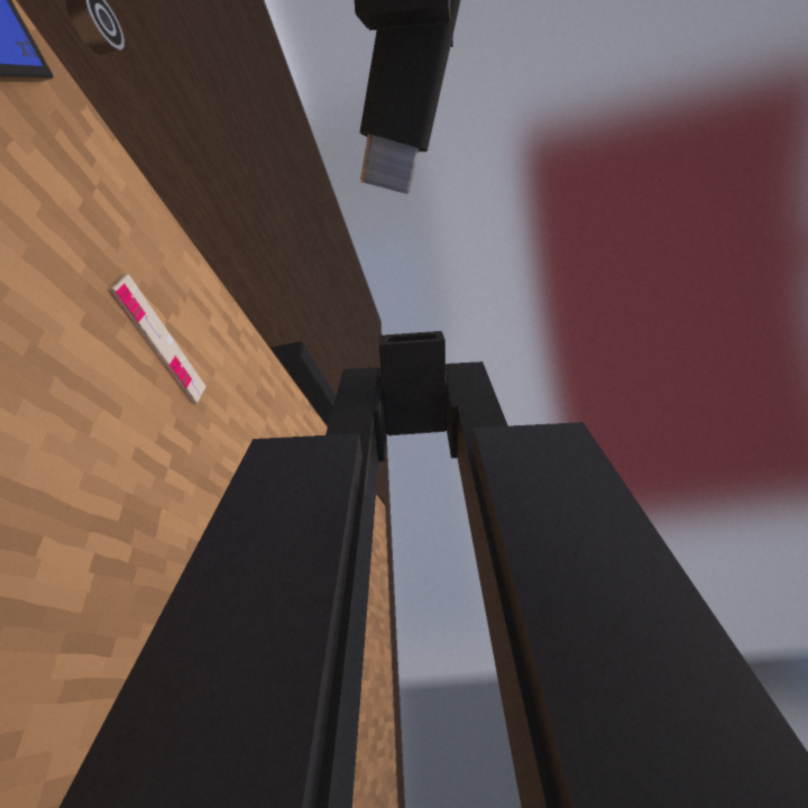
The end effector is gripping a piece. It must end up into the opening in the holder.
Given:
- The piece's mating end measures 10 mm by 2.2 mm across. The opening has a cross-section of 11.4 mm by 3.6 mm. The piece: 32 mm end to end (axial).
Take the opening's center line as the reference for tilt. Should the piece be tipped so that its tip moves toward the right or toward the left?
Its tip should move toward the right.
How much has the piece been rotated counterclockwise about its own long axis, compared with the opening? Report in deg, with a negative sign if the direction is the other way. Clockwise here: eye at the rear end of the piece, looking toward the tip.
5.8
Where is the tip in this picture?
(384, 188)
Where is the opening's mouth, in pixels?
(411, 337)
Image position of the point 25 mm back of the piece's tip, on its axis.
(414, 33)
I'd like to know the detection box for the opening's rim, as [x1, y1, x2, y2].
[386, 334, 436, 341]
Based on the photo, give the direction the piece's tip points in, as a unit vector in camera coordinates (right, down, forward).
[-0.23, 0.90, 0.38]
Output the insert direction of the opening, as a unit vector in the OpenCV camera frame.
[0.06, 0.89, 0.46]
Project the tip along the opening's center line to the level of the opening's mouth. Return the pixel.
(395, 338)
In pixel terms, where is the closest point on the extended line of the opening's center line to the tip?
(402, 186)
